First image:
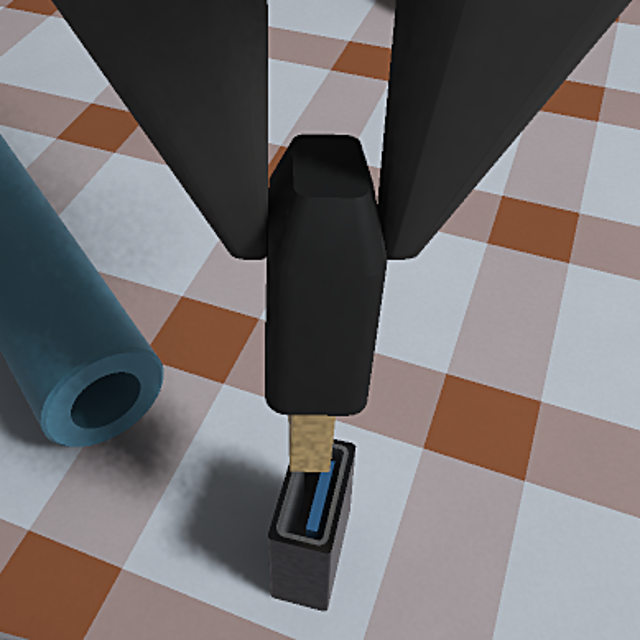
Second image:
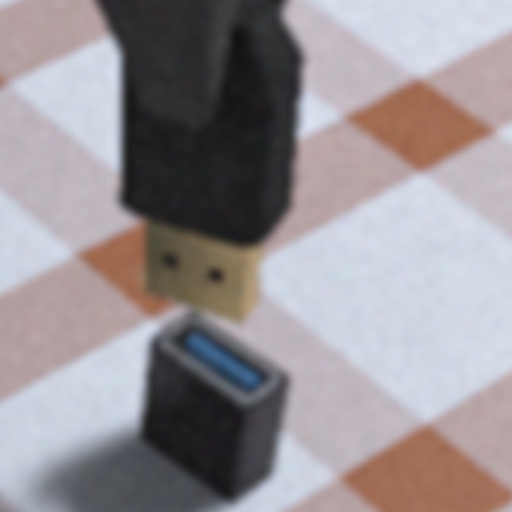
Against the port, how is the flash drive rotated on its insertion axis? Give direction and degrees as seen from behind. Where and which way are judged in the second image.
Anticlockwise 15.7°

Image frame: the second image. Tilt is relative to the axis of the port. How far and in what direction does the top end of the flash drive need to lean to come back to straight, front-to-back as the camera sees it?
4.2° toward the camera

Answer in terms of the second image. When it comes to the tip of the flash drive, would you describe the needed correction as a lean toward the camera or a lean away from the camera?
Away

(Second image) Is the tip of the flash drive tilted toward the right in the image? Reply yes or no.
yes

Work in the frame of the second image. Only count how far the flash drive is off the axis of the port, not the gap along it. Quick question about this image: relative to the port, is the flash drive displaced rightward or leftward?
It's displaced leftward.
